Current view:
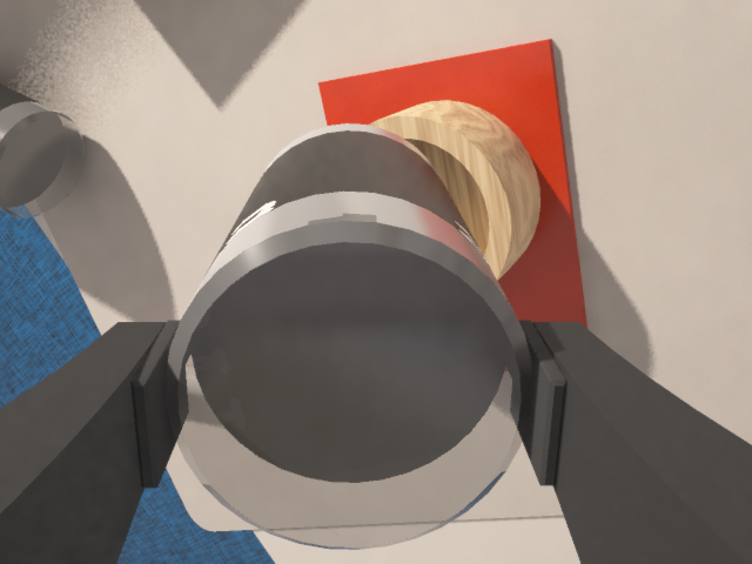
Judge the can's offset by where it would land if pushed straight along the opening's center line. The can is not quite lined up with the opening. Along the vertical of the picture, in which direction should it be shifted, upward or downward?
Downward

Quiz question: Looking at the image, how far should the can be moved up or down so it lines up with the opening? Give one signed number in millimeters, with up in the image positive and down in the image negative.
-14.3 mm

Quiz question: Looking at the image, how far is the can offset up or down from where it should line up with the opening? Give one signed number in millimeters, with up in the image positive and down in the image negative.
+14.3 mm

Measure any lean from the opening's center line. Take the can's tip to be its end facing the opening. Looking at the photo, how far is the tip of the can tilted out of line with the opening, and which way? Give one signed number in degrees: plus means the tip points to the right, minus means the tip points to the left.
-29.8°

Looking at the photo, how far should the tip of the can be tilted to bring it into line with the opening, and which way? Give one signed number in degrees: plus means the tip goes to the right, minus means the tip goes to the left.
29.8°

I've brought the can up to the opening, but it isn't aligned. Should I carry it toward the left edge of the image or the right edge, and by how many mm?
The left edge, 5.8 mm
